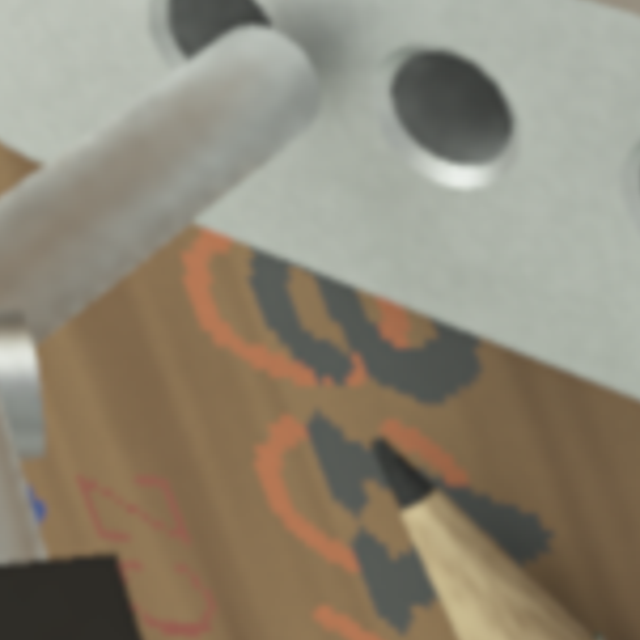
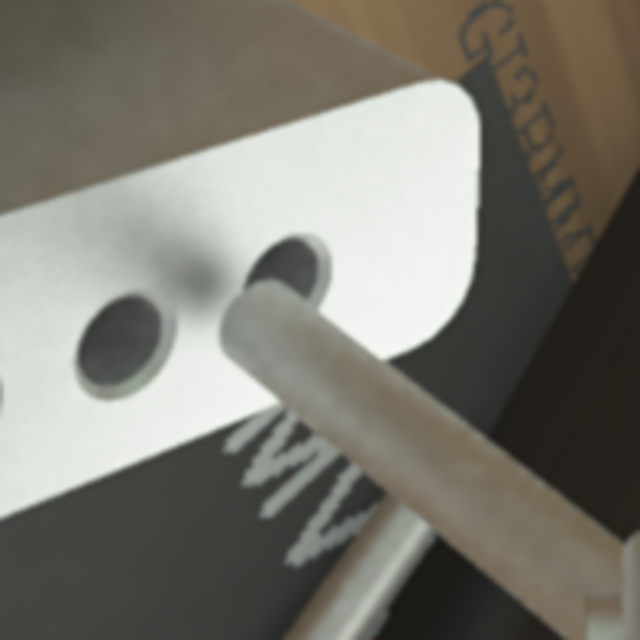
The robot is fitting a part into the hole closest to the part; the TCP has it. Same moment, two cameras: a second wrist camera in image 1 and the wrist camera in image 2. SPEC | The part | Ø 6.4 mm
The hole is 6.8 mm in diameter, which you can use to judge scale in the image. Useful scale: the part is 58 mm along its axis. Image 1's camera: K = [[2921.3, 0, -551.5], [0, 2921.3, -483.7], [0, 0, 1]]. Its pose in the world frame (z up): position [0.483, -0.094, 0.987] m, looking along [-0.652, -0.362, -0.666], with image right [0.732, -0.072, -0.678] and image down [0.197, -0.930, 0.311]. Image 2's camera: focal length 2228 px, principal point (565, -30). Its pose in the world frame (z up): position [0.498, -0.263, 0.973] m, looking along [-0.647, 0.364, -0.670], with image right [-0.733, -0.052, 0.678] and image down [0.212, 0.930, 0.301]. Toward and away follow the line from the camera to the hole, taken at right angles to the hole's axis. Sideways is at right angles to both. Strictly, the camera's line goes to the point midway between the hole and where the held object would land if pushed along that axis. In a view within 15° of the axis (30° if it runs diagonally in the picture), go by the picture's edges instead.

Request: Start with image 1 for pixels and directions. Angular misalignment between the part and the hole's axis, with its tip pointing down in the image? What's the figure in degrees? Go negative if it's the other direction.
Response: 3

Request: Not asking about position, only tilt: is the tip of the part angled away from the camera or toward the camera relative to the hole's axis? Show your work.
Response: Tip at (272, 77)
20 mm back along its center line: (74, 228)
If it were straight, that would be at (75, 254)
The difference has a component of 15.7 px toward the camera
At about 14.08 px/mm, that's 15.7 / 14.08 = 1.1 mm
Its tail end leans asin(1.1 / 20) = 3° that way, so its tip points away from the camera
=> Away

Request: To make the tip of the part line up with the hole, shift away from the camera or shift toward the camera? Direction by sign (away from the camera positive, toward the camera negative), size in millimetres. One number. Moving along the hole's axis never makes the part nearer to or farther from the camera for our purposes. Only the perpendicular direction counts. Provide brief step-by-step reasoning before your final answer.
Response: Image 1: tip at (272, 77), hole at (213, 35)
Image 2: tip at (250, 316), hole at (287, 285)
Let g be the gap along the axis, d the offset away from image 1's camera, and s the offset downward in image 1
s ≈ 3.7 mm
In image 1 it looks -0.9 mm out along the axis: 0.66 g + 0.75 d - 0.01 s = -0.9
In image 2 it looks 3.2 mm across the axis (down is positive): -0.99 d + 0.12 s = 3.2
Solving: g = 1.9 mm, d = -2.8 mm
=> 2.8
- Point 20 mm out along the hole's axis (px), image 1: (16, 203)
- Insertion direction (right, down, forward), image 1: [0.68, -0.31, 0.67]
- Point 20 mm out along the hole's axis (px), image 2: (468, 405)
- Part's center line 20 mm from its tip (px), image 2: (432, 461)
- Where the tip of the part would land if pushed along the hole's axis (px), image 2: (234, 305)
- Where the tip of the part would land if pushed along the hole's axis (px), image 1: (289, 62)

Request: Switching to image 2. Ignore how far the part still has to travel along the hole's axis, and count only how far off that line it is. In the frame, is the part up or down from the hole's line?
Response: It's down from the line in the frame.
